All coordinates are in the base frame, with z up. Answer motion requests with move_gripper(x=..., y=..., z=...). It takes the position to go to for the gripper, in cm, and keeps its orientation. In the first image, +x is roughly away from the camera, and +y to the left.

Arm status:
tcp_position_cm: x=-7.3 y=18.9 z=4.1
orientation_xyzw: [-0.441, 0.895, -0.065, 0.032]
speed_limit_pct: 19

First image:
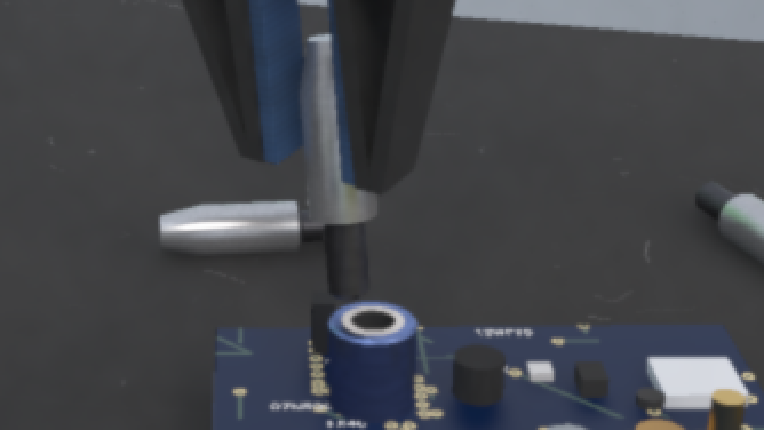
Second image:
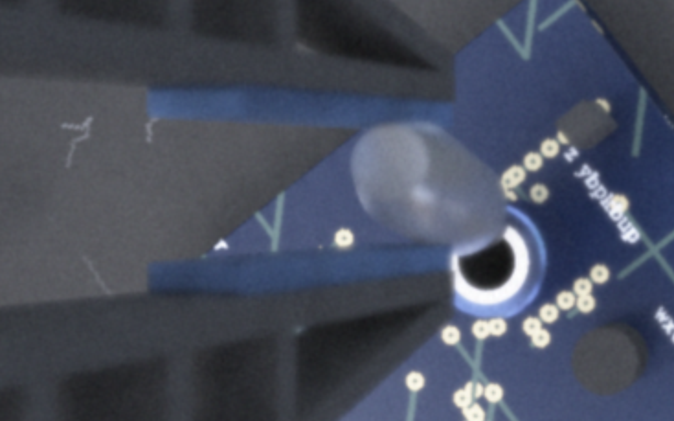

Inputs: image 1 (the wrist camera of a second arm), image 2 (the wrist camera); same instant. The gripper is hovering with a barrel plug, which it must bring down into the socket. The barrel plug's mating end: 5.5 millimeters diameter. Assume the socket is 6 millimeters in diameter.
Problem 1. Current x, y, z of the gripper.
x=-7.3 y=18.9 z=4.1
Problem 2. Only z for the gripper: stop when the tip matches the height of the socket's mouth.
move_gripper(x=-7.3, y=18.9, z=3.9)
